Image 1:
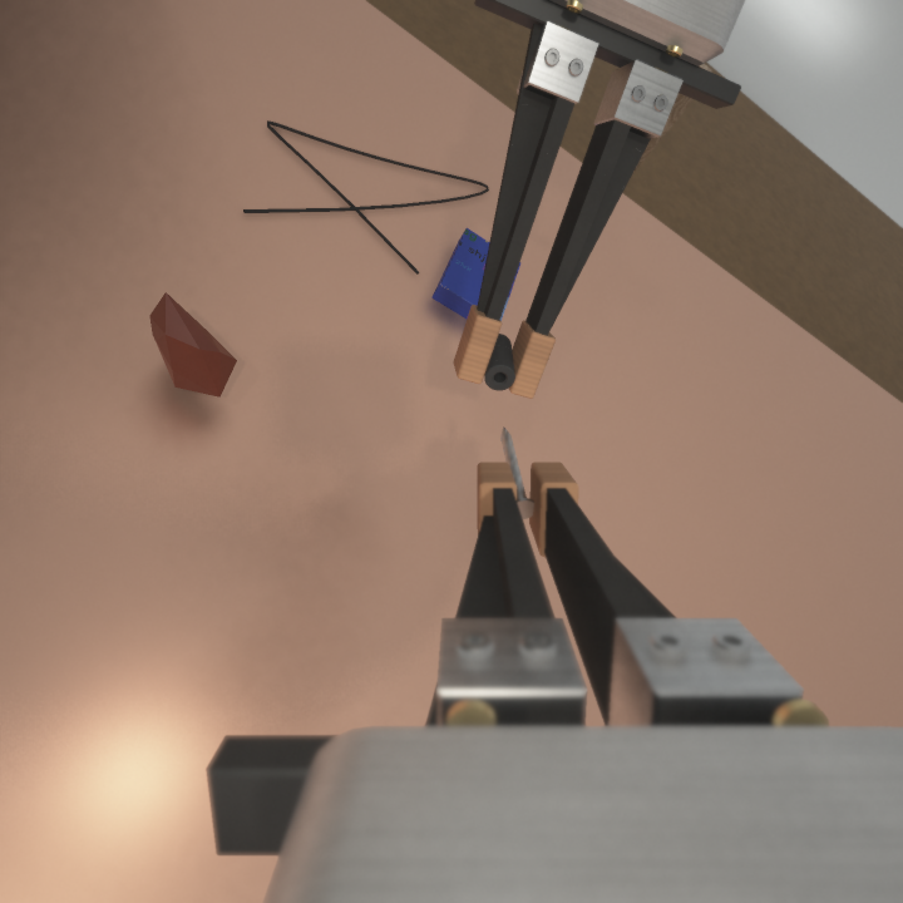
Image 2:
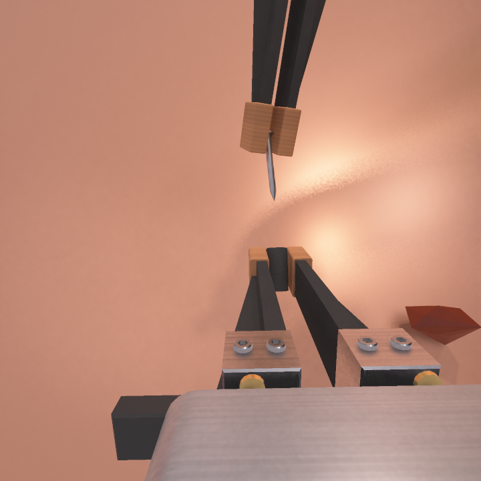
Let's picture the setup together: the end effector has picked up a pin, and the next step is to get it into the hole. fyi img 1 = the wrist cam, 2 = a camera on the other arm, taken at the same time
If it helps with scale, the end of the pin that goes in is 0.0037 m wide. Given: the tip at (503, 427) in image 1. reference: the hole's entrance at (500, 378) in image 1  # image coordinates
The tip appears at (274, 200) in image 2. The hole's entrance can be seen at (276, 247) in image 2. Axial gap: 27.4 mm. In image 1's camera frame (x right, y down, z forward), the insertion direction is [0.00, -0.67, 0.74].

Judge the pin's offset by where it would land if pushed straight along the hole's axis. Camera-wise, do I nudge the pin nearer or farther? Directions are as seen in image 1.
nearer
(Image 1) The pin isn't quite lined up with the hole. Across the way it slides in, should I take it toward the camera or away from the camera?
toward
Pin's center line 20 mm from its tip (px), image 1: (512, 465)
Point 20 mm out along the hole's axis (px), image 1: (502, 410)
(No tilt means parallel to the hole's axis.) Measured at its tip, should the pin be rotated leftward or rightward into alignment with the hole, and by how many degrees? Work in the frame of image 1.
Rightward, 5°
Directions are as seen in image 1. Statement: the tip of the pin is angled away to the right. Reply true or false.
false
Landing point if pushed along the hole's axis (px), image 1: (499, 382)
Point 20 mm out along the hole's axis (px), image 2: (275, 212)
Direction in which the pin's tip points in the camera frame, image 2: [0.10, 0.99, -0.03]
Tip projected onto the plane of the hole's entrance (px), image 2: (275, 248)
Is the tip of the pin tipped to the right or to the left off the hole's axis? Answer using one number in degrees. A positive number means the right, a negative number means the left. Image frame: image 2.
5
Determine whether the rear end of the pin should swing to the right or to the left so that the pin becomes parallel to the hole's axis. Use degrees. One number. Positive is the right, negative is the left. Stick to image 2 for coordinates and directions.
5
